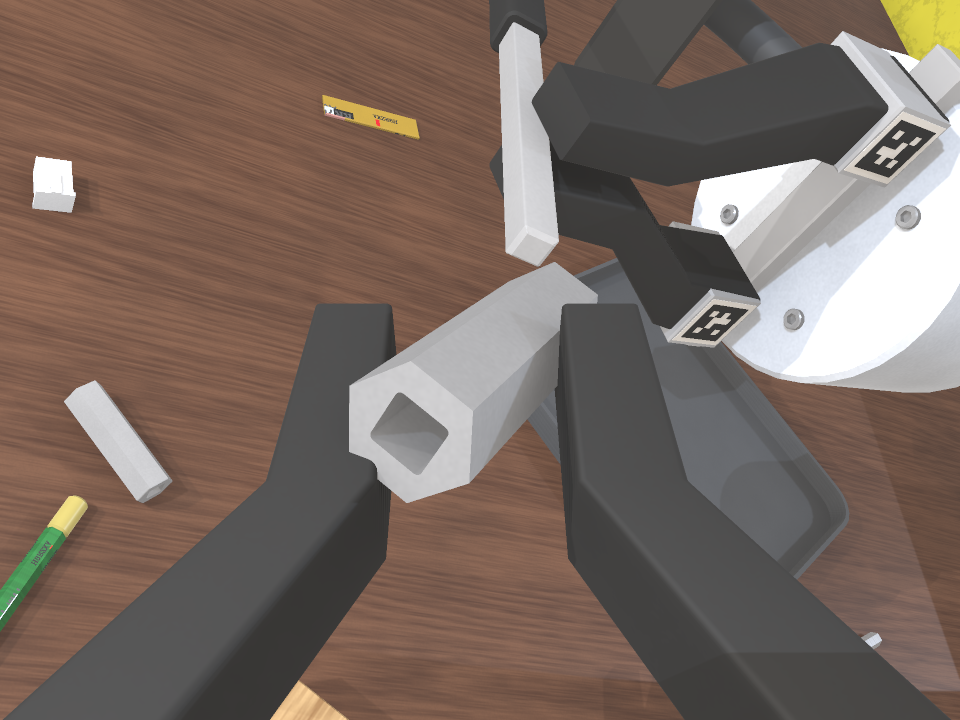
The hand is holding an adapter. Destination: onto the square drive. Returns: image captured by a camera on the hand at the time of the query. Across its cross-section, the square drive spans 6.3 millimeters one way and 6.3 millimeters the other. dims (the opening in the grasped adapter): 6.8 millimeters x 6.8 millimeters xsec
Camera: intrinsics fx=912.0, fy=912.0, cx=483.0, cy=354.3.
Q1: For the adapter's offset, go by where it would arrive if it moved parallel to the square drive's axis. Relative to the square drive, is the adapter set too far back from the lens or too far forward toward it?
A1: Too far back from the lens, 2.0 mm.
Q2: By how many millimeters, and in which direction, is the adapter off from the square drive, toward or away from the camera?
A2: 2.0 mm away from the camera
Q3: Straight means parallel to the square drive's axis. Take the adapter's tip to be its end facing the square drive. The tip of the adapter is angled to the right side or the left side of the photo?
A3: It is angled to the right side.
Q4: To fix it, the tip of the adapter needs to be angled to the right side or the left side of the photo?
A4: It needs to be angled to the left side.
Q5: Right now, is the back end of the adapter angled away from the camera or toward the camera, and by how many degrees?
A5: Toward the camera, 30 degrees
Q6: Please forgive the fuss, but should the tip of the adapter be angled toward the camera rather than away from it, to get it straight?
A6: Yes
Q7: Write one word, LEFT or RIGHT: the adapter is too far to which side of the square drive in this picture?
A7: RIGHT
